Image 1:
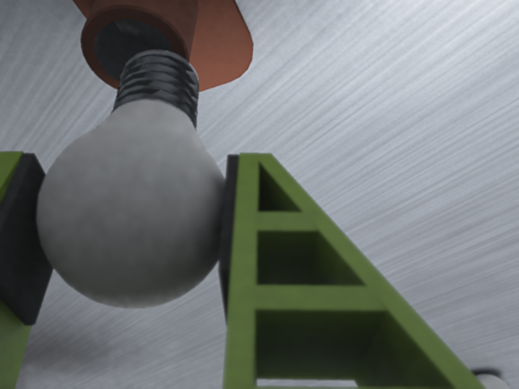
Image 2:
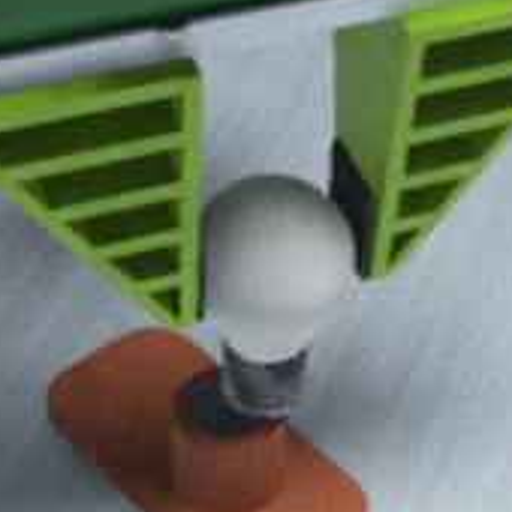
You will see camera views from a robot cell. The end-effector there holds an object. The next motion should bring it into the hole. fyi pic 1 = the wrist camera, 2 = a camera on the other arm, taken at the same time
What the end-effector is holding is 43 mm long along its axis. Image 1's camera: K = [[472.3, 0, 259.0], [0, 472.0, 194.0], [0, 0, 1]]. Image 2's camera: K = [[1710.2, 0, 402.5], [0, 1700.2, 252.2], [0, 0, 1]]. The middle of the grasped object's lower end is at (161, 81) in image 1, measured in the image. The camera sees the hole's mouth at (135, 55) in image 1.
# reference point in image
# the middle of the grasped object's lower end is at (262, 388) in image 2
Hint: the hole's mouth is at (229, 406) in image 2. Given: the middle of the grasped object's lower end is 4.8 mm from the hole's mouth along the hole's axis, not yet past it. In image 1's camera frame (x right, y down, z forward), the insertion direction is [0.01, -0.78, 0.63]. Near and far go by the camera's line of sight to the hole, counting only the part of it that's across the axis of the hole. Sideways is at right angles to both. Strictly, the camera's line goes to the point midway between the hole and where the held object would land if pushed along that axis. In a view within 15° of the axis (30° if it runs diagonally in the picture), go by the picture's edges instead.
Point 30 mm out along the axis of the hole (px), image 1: (97, 180)
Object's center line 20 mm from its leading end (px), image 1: (147, 161)
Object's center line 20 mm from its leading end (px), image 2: (267, 302)
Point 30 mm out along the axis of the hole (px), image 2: (227, 280)
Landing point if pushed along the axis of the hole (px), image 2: (262, 406)
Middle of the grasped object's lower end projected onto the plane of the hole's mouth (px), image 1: (165, 64)

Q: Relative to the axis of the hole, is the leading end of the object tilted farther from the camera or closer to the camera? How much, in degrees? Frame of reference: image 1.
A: 2 degrees farther

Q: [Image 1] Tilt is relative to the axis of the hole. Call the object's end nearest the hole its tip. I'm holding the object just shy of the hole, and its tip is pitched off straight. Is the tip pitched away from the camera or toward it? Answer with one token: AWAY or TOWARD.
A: AWAY

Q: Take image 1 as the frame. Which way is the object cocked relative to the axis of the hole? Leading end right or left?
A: Left

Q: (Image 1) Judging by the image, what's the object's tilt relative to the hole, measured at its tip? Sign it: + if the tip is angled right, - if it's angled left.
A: -2°

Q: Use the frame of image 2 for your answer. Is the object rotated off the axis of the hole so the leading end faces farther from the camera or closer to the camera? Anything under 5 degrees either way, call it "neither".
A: neither

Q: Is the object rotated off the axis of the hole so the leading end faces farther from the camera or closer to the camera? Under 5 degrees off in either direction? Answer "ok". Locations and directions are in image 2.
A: ok
